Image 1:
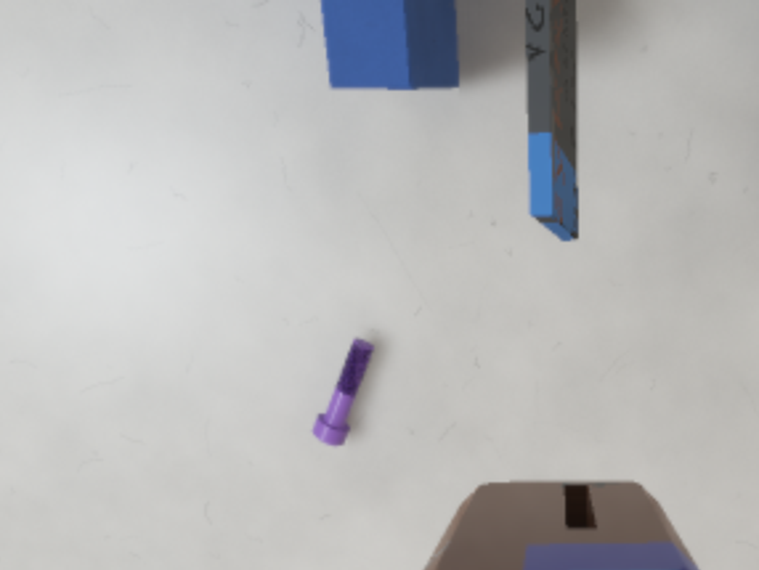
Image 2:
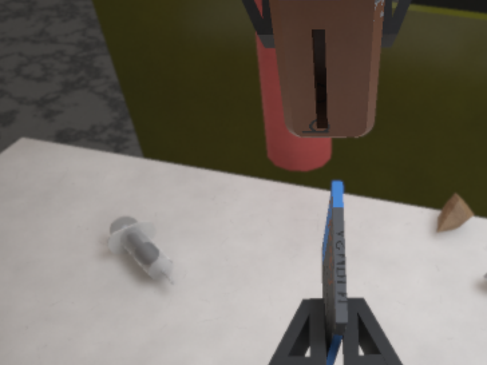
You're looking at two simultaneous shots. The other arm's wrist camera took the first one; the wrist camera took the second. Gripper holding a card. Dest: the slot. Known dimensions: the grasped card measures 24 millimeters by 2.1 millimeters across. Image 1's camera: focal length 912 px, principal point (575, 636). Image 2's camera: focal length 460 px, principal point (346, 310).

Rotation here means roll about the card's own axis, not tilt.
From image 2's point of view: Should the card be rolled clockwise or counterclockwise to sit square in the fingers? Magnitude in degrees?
counterclockwise, 7 deg
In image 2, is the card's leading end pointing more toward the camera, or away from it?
away
